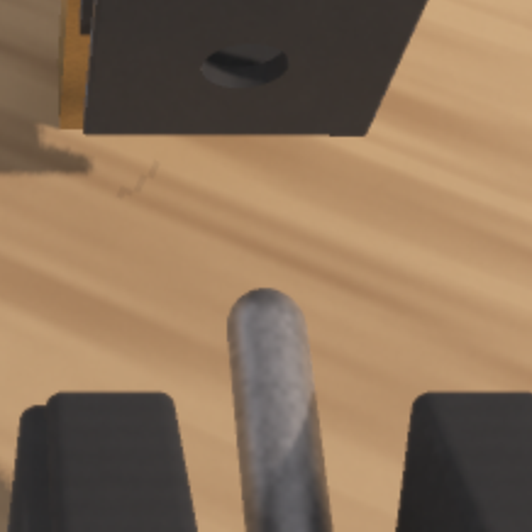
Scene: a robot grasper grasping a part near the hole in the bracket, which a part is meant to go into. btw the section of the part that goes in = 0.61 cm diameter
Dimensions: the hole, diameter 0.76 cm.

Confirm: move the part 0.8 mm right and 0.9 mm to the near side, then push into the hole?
Not yet. That move goes the wrong way. Move the part 0.8 mm right and 0.9 mm to the far side. Then guide it straight in.
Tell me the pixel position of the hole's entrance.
[245, 66]
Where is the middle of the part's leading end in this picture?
[262, 291]
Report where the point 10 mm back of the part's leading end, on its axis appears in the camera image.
[277, 422]
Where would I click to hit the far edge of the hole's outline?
[247, 87]
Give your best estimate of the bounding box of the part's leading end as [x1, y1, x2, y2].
[244, 284, 280, 297]
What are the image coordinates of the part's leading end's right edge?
[280, 290]
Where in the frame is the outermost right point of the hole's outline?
[289, 62]
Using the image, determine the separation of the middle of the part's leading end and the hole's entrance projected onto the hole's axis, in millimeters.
20.7
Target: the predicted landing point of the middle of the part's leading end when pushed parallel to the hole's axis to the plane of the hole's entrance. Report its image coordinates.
[235, 62]
